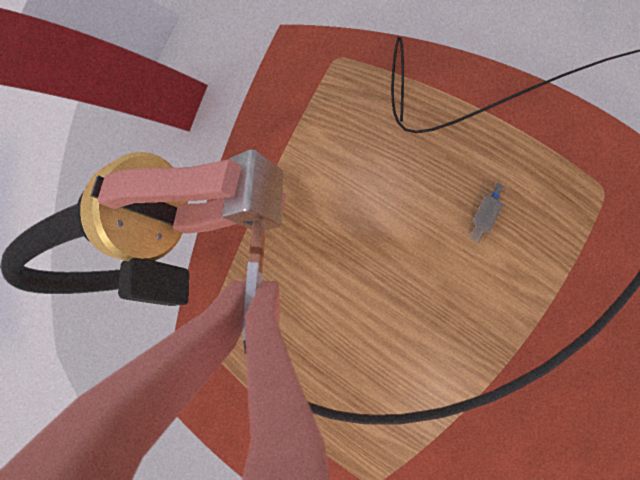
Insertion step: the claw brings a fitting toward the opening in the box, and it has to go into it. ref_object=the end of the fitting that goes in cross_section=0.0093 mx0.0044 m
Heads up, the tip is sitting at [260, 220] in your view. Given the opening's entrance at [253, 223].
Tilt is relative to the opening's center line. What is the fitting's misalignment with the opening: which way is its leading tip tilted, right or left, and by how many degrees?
Right, 2.7 degrees
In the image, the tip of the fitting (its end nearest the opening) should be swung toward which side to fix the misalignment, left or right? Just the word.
left
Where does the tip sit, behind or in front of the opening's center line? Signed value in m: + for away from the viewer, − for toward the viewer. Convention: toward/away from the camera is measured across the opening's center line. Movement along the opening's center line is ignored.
-0.0075
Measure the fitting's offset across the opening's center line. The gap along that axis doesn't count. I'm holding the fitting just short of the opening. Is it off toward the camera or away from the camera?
It's off toward the camera.
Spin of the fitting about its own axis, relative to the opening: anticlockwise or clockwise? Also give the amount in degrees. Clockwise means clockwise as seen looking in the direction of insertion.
28.8° clockwise
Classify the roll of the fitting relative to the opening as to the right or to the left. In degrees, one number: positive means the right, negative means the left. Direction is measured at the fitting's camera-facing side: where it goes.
28.8
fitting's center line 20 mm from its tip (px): [255, 268]
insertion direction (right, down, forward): [-0.01, -0.96, 0.28]
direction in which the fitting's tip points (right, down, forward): [0.05, -0.97, 0.25]
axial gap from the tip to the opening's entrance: 0.0010 m
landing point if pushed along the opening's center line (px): [260, 218]
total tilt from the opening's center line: 3.7°
